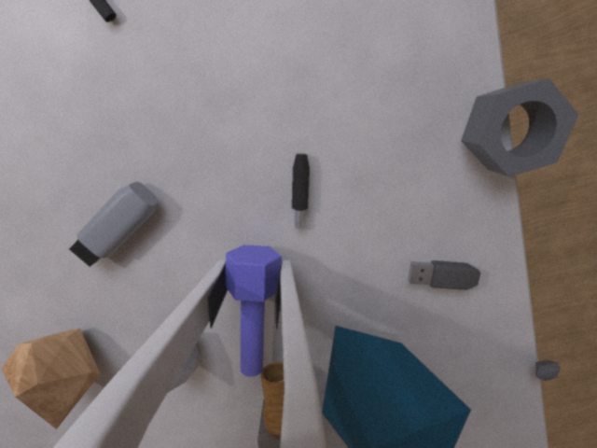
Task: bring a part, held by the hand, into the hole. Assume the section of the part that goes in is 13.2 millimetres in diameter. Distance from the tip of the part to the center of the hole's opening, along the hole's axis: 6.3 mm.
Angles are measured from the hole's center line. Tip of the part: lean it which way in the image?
Right

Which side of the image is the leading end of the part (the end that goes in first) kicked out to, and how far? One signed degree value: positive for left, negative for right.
8°

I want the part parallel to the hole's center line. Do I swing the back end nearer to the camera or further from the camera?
further

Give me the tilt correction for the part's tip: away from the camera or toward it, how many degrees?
Toward the camera, 2°
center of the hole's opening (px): (275, 372)
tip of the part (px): (251, 368)
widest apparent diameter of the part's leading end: 23 px
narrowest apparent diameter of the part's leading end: 16 px
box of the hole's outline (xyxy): [263, 363, 288, 382]
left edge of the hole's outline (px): (263, 375)
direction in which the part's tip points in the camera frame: [-0.05, 0.95, 0.29]
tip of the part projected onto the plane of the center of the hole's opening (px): (253, 377)
